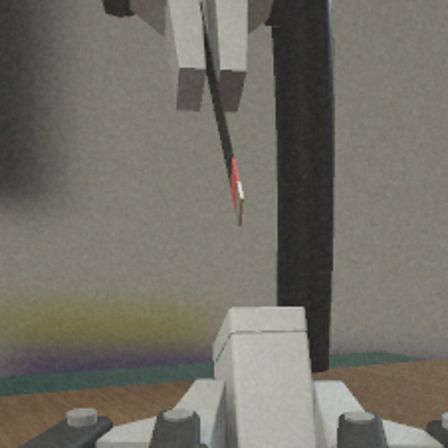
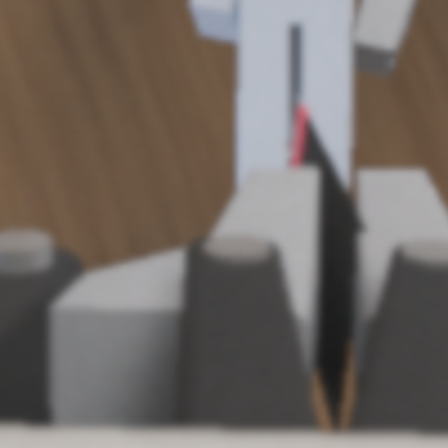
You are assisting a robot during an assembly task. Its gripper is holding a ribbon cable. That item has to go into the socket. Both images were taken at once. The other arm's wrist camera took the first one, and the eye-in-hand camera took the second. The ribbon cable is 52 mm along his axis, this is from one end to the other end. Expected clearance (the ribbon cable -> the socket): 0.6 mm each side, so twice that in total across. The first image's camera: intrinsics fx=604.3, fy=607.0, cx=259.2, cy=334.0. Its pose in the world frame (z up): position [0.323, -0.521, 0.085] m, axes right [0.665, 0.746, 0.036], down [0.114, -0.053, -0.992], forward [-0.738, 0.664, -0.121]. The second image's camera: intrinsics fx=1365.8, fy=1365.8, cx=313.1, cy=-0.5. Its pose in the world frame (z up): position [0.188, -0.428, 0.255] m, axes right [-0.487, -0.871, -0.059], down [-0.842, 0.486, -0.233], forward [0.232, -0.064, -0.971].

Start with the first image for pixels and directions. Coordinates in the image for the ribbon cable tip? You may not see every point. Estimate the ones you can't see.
(240, 213)
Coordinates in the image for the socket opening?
(254, 327)
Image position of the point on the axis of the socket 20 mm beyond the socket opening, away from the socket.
(247, 243)
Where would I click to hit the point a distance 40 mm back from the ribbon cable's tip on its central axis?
(209, 67)
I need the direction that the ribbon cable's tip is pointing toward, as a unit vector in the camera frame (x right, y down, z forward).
[0.20, 0.96, -0.20]
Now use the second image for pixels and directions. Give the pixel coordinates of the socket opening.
(294, 89)
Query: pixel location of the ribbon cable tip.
(289, 168)
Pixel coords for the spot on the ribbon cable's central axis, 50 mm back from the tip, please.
(347, 323)
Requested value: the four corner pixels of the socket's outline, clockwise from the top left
(289, 24), (302, 24), (300, 154), (287, 153)
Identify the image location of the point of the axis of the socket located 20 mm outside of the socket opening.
(289, 123)
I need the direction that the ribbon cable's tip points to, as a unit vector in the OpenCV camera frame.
[-0.11, -0.13, 0.99]
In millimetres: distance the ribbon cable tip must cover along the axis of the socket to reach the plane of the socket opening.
29 mm
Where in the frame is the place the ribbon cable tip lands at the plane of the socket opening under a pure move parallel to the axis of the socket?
(297, 112)
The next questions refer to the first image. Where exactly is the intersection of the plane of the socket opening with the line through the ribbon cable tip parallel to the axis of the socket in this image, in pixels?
(250, 331)
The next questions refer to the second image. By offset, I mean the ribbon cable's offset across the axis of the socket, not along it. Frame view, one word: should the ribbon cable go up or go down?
up
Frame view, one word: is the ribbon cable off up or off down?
down
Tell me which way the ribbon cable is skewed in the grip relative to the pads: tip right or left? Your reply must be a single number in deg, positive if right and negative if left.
-8
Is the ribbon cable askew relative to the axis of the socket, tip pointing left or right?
Left
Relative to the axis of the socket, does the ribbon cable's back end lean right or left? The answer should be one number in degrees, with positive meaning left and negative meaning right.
-8
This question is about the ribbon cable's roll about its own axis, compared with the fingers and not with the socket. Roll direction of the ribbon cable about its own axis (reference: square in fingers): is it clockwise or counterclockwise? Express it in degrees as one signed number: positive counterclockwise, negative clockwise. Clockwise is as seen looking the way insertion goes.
-7
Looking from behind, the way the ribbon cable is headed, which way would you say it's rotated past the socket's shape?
Clockwise.
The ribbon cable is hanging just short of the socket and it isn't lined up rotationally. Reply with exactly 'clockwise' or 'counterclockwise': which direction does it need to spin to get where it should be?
counterclockwise
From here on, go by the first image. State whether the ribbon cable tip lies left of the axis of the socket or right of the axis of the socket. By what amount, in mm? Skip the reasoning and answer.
Left, 1 mm
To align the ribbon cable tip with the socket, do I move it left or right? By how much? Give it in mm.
Right, 1 mm
